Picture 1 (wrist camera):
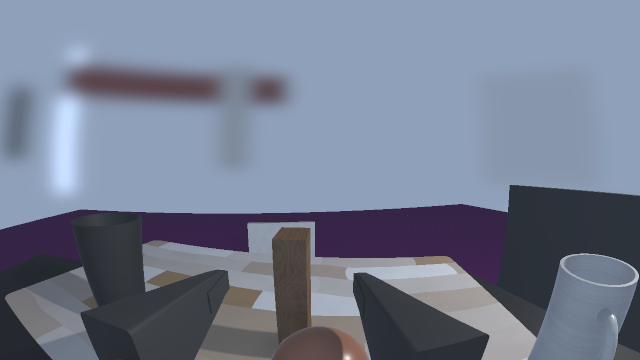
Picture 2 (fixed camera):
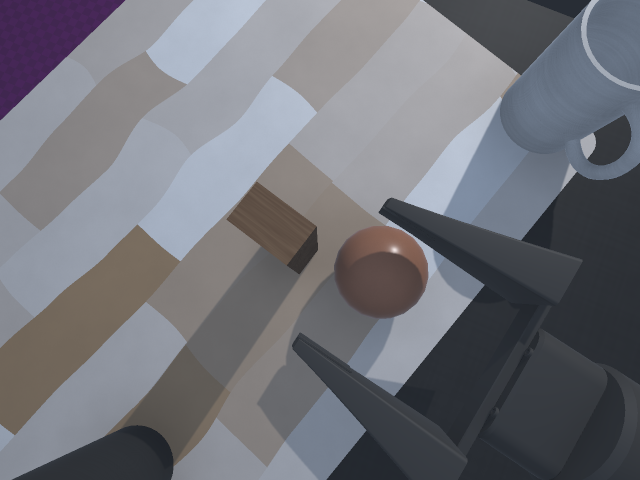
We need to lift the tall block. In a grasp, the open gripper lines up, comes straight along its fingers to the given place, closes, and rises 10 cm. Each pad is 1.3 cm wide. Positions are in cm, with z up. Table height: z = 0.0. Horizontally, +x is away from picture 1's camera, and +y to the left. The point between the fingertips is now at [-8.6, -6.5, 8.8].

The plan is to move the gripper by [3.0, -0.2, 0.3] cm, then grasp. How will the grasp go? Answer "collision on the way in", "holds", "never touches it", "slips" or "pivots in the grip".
holds

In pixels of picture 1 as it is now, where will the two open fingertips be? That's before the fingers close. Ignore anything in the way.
[243, 260] and [350, 261]

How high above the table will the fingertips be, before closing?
9.1 cm
